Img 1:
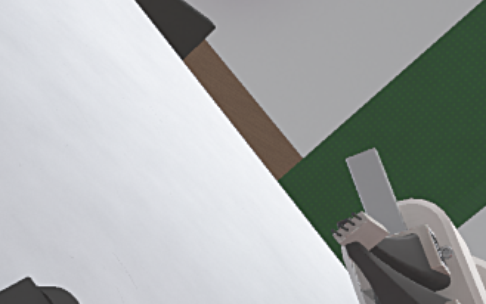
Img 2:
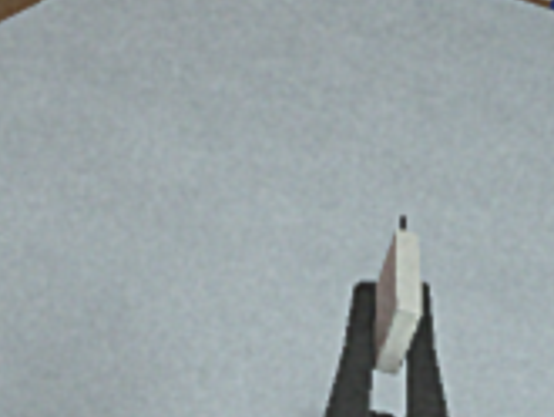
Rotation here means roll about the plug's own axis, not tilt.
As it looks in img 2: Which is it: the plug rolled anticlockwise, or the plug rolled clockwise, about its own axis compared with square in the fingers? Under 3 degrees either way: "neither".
clockwise

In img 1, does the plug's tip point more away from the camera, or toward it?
toward
